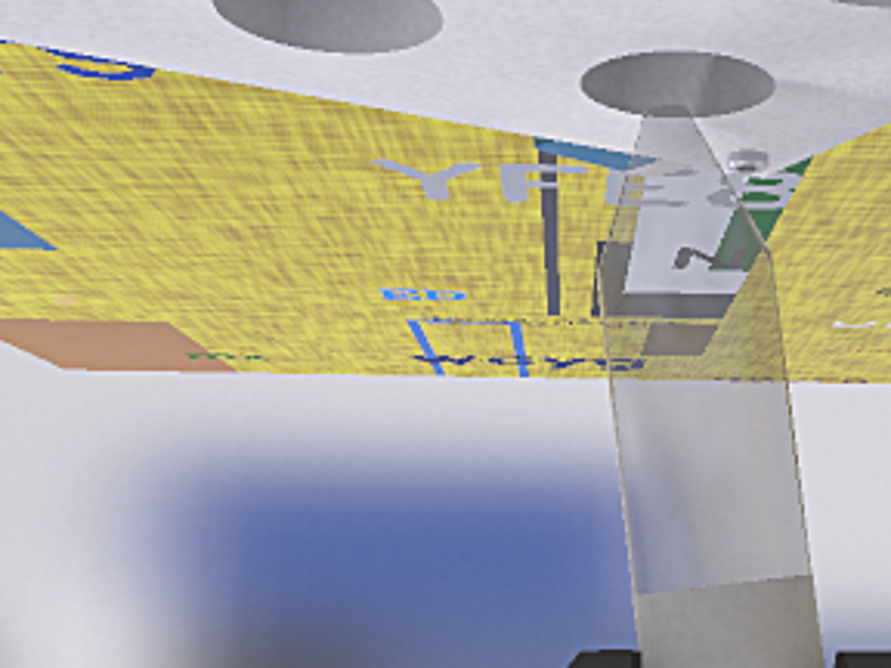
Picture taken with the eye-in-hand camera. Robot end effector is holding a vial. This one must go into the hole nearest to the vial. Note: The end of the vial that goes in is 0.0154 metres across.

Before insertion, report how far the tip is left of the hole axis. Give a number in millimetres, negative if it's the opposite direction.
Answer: +1.1
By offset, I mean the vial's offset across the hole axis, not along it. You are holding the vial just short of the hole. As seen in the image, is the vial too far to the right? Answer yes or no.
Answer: No
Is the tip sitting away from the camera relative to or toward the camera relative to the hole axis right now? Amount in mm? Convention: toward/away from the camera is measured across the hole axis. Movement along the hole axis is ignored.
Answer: toward, 0.3 mm
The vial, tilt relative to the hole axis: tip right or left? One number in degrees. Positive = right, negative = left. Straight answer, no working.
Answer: -7
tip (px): (665, 112)
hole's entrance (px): (678, 86)
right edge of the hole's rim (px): (775, 88)
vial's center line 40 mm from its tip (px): (720, 566)
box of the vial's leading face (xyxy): [644, 104, 687, 119]
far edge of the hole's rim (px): (677, 118)
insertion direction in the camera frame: [0.00, -1.00, 0.08]
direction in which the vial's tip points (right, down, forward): [-0.12, -0.99, 0.08]
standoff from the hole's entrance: 2.4 mm
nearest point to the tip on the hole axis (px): (678, 113)
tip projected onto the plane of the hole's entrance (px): (666, 85)
